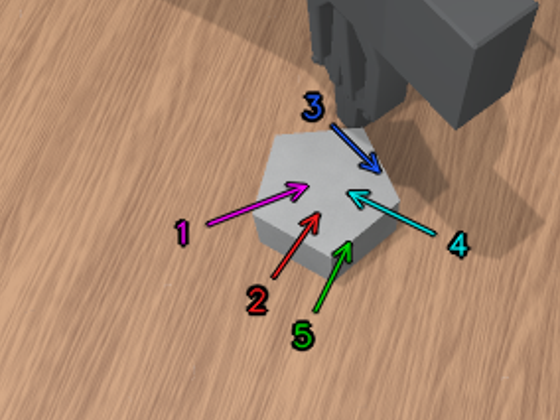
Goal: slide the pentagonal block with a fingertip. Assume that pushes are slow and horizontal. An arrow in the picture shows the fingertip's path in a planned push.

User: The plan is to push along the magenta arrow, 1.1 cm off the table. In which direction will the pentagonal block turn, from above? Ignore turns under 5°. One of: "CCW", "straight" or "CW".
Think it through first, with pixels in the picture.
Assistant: The push goes from (208, 224) to (305, 186).
In the picture, it goes mostly right.
The center of mass is at (325, 201). Projected to the push's height, it's at (325, 207).
The push's line passes above the center of mass.
Pushing right, above the center of mass, turns it clockwise.
Answer: CW
